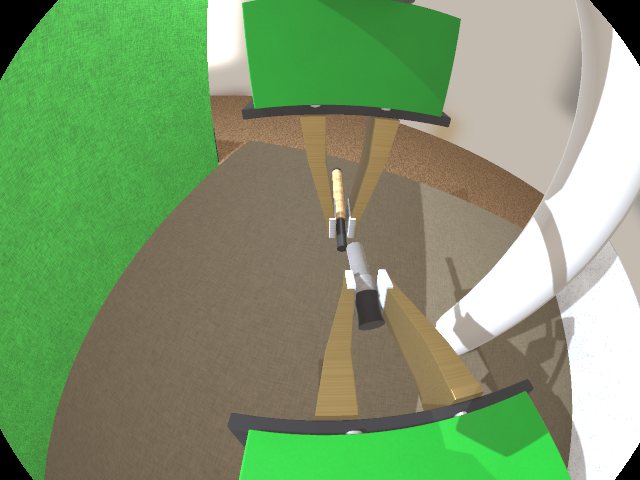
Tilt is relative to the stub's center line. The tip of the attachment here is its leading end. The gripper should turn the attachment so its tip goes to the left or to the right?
So the tip goes to the right.

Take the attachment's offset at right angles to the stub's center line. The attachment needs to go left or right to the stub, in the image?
Left

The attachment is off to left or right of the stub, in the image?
Right

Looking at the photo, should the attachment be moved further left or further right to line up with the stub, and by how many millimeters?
Further left, 8.8 mm

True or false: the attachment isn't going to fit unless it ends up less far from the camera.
False
